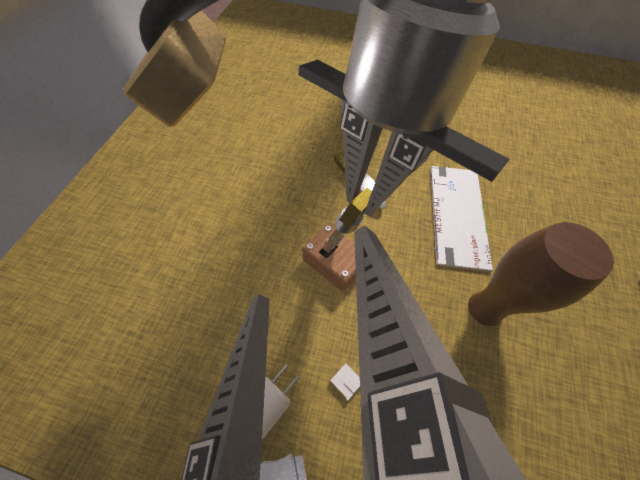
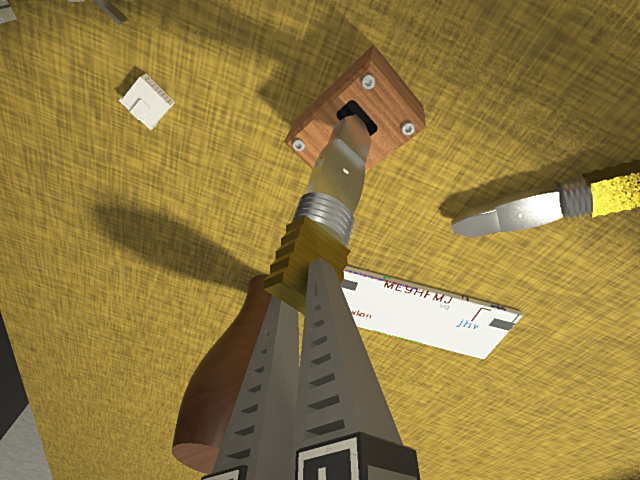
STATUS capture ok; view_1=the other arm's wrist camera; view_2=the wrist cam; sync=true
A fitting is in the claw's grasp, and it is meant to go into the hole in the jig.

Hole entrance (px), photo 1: (328, 249)
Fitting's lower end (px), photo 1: (327, 248)
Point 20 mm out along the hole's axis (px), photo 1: (329, 238)
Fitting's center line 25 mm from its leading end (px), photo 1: (335, 237)
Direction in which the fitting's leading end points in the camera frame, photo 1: [-0.25, 0.40, 0.88]
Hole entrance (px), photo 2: (357, 121)
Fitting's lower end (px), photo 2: (357, 120)
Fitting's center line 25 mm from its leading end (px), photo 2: (345, 158)
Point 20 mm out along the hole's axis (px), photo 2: (353, 141)
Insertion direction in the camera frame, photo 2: [0.16, -0.63, 0.76]
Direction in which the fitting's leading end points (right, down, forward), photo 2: [0.25, -0.78, 0.58]
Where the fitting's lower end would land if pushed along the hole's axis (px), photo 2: (357, 120)
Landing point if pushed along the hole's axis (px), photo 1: (327, 249)

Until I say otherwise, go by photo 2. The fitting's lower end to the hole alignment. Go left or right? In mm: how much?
Left, 0.1 mm

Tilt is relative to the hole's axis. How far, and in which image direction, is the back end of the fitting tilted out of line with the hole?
4.0° to the left

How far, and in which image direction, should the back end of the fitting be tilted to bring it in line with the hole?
4.0° to the right

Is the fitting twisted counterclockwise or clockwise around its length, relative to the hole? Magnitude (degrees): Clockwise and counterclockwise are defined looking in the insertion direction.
0.0°

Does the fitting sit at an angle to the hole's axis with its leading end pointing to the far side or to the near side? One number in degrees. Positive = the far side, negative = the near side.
-14.1

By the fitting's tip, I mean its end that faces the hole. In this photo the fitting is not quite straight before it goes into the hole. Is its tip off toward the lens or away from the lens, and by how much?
Toward the lens, 14.1°

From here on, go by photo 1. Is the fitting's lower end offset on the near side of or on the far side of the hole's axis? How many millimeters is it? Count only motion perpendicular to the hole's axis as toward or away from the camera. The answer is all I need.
0.0 mm

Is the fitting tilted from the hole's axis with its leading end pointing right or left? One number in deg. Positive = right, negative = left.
-14.2

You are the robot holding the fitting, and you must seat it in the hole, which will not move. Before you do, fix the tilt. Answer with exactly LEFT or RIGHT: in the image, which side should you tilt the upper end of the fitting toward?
LEFT
